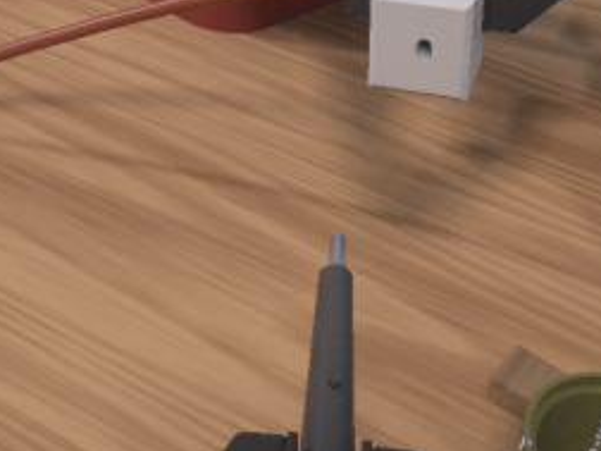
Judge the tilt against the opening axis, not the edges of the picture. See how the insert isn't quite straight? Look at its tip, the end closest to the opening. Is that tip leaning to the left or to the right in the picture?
Left
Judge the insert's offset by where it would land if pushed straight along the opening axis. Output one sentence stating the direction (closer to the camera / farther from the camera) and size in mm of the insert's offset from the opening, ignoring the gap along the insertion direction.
The insert is 1 mm farther from the camera.
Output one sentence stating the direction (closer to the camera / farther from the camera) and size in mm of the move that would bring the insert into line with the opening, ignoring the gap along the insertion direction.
Move it 1 mm closer to the camera.
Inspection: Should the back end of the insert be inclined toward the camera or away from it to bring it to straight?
The back end should be inclined 5° toward the camera.
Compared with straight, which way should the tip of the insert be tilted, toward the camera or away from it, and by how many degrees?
Away from the camera, 5°
